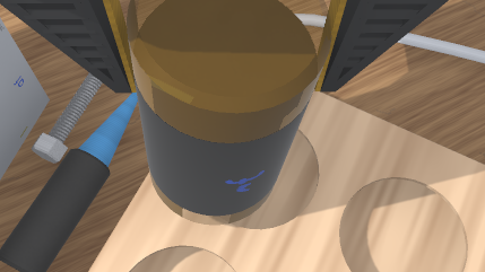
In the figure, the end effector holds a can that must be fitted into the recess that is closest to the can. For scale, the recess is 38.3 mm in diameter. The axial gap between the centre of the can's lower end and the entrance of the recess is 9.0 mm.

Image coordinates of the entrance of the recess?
x=257, y=168
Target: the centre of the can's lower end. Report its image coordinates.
x=214, y=165
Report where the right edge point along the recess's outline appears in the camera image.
x=319, y=170
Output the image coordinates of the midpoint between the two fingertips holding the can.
x=226, y=80
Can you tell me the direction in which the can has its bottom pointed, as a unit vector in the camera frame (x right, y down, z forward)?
[-0.11, 0.42, 0.90]
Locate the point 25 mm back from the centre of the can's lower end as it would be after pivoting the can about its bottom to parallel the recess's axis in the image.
x=211, y=129
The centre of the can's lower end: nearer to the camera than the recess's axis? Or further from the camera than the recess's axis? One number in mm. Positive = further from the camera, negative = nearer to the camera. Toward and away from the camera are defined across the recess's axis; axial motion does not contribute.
-3
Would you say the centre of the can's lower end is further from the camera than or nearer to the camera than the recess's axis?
nearer
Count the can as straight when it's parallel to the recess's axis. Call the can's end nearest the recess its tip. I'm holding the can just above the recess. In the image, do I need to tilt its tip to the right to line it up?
Yes
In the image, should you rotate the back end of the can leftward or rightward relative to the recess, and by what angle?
Leftward, 4°
